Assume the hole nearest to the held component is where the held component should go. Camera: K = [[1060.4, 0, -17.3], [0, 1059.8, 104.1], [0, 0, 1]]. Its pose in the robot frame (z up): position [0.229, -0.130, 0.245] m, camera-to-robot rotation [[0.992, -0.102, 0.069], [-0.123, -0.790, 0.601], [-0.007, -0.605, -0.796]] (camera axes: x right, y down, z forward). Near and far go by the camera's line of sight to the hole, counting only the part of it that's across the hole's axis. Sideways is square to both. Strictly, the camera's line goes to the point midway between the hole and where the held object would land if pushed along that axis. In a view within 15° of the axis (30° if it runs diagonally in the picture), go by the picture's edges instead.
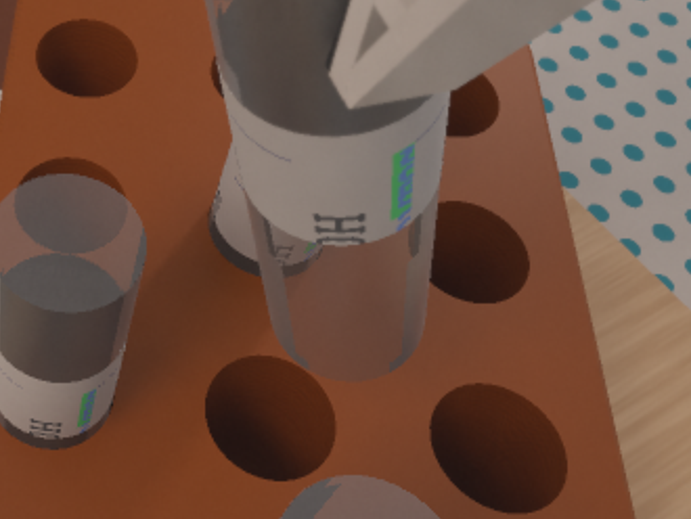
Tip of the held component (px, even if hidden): (345, 311)
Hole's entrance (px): (270, 415)
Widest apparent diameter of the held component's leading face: 140 px
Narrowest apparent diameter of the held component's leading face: 123 px
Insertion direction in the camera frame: [0.01, 0.61, 0.80]
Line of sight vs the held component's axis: 22°
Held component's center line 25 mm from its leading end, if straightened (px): (383, 247)
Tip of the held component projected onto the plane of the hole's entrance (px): (294, 399)

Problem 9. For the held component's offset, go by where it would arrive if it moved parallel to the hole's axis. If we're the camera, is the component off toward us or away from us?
away from us

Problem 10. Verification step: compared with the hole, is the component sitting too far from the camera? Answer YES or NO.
YES

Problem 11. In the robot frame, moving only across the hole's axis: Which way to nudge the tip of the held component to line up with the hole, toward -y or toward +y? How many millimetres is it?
3.2 mm -y

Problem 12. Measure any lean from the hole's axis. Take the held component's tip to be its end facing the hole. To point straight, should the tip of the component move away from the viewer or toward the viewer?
toward

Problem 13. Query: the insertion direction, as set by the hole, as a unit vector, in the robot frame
[0.00, 0.00, -1.00]

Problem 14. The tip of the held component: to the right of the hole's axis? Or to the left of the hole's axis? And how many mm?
2.6 mm right

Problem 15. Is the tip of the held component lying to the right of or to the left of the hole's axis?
Right

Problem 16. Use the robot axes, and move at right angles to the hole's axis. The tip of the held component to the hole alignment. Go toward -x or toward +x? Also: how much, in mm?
6.5 mm -x

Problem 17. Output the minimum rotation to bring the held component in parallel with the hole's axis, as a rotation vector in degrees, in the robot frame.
[-1, 17, 0]

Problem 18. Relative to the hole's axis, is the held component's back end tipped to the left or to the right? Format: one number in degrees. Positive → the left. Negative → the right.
11

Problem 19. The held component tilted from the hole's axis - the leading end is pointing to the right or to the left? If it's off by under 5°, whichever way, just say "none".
Right

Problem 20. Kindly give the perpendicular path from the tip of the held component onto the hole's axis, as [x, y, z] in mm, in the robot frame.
[-6.5, -3.2, 0.0]
